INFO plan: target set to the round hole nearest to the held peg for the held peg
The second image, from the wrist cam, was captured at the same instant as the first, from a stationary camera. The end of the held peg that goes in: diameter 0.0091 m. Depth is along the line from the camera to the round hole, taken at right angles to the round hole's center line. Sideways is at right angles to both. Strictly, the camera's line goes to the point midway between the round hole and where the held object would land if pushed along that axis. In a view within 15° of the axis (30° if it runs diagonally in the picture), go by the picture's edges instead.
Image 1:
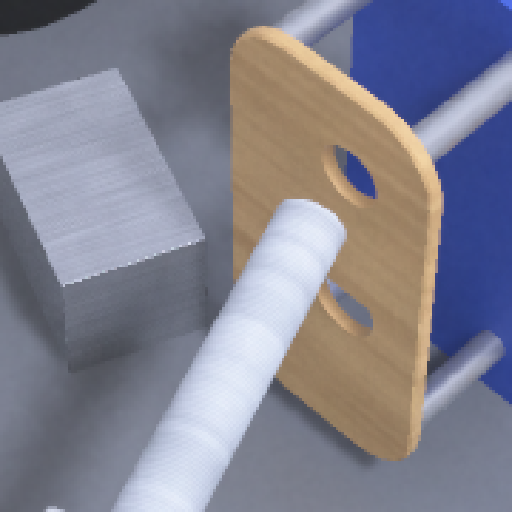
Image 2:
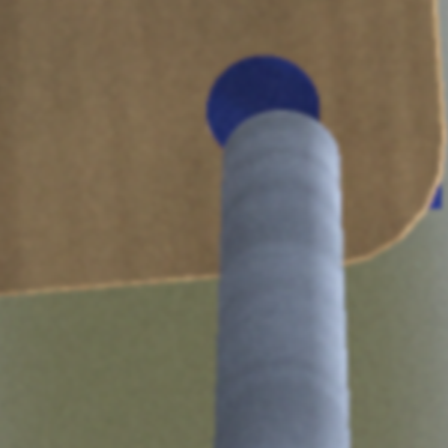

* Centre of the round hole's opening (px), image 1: (349, 176)
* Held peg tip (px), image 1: (311, 223)
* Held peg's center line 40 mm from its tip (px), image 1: (168, 491)
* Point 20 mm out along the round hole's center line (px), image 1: (234, 267)
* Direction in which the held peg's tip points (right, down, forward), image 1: [0.35, -0.73, 0.59]
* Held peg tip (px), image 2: (280, 160)
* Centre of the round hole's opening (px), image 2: (263, 112)
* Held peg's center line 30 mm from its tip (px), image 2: (281, 390)
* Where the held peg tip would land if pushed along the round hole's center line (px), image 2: (277, 139)
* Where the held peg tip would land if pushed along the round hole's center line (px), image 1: (363, 182)
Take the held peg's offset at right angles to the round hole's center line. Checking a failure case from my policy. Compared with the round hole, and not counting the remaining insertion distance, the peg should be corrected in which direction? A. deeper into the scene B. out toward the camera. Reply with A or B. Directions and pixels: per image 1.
A
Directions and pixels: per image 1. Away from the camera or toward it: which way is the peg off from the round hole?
toward
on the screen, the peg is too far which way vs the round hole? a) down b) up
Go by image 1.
a
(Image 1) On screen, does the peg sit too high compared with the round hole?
No
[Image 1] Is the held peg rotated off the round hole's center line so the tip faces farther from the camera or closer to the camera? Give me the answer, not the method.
Farther
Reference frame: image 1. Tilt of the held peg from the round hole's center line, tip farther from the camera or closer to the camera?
Farther
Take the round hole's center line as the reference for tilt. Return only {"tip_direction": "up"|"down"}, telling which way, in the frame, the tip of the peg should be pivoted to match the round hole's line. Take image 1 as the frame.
{"tip_direction": "down"}
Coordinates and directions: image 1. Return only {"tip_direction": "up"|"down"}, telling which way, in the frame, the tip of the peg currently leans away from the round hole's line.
{"tip_direction": "up"}
